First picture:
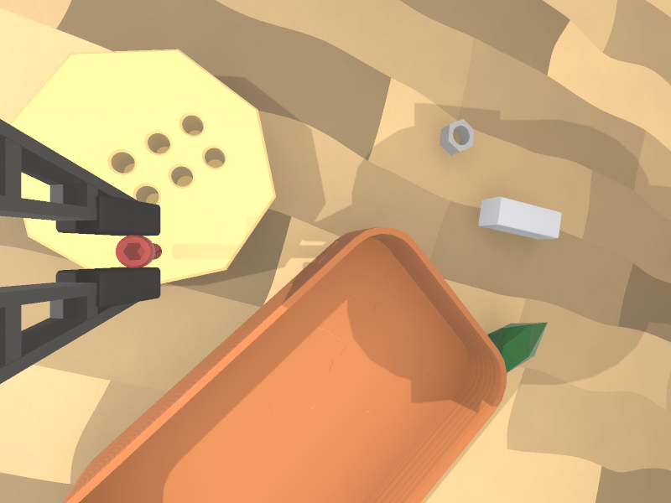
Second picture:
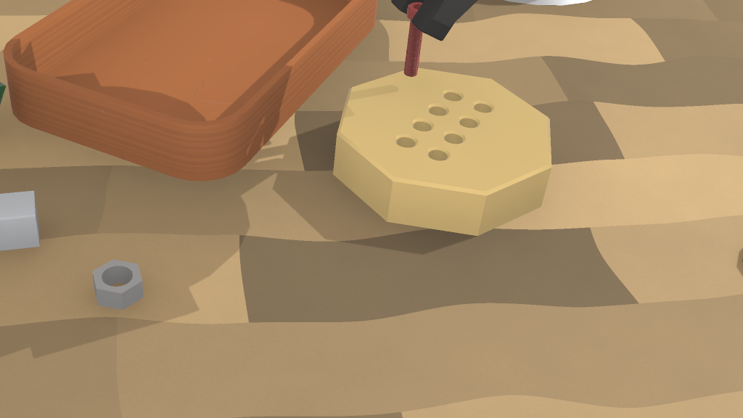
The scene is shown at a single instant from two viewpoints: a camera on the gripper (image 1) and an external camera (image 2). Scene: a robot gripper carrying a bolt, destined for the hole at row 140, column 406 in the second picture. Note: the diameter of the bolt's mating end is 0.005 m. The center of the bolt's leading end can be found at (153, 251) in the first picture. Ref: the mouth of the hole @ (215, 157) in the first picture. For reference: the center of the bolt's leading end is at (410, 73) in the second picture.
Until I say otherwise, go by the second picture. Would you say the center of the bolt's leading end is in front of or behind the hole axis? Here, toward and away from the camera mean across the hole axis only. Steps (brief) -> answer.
The second picture: tip at (410, 73), hole at (406, 140)
The first picture: tip at (153, 251), hole at (215, 157)
Let g be the gap along the axis, d the offset away from the second picture's camera, and s the offset to the right in the second picture
s ≈ -1.9 mm
In the second picture it looks 24.1 mm out along the axis: 0.83 g + 0.56 d = 24.1
In the first picture it looks -27.4 mm out along the axis: 0.24 g - 0.78 d + 0.58 s = -27.4
Solving: g = 5.2 mm, d = 35.3 mm
Answer: Behind
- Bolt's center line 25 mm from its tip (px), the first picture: (135, 251)
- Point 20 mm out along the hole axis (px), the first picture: (213, 139)
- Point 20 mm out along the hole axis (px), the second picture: (413, 89)
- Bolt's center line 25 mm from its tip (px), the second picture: (418, 10)
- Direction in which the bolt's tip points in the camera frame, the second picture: [-0.09, 0.77, 0.63]
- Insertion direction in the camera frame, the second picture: [-0.10, 0.78, 0.62]
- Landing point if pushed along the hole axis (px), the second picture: (408, 85)
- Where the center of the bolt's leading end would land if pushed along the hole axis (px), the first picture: (156, 251)

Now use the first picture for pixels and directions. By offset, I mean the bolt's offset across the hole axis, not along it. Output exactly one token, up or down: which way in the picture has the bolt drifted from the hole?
down

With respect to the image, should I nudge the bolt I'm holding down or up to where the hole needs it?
up
